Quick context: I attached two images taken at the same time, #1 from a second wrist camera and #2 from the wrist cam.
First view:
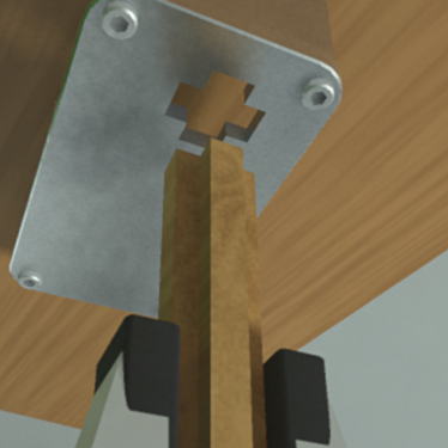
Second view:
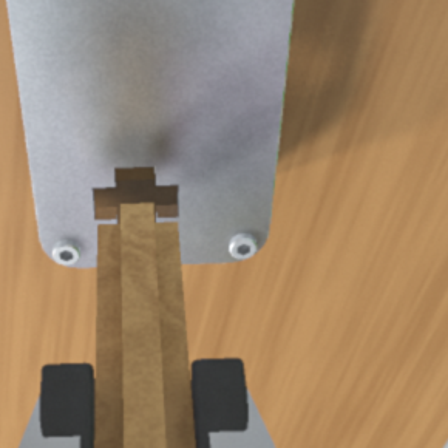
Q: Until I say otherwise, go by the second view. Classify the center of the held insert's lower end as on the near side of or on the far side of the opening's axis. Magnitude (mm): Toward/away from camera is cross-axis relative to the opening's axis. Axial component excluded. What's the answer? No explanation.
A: 2.3 mm to the near side
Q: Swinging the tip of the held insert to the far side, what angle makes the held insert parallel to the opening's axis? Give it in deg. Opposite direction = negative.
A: 0
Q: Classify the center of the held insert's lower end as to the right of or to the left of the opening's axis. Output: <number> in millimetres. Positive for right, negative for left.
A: 0.2
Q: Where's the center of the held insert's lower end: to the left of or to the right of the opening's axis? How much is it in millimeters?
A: 0.2 mm right
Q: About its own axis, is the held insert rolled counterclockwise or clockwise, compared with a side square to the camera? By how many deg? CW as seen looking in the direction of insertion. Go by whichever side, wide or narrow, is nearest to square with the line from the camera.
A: 0°
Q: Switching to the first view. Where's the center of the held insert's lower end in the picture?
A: [209, 170]
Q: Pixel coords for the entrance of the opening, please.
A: [215, 113]
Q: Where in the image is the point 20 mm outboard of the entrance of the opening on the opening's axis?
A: [215, 193]
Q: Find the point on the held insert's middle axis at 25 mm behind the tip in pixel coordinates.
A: [209, 281]
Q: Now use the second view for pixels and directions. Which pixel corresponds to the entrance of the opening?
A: [136, 202]
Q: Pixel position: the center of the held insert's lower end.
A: [137, 233]
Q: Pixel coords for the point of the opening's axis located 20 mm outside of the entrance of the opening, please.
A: [138, 269]
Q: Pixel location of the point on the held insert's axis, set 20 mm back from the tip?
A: [140, 307]
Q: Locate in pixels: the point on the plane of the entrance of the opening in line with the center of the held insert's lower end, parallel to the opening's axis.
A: [136, 193]
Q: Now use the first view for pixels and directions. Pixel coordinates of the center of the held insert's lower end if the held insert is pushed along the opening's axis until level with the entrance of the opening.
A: [209, 122]
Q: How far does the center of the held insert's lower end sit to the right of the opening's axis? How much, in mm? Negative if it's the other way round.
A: -1.1
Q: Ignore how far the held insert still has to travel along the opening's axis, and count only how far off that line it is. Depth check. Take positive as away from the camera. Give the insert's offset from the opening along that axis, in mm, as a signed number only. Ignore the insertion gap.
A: +2.1
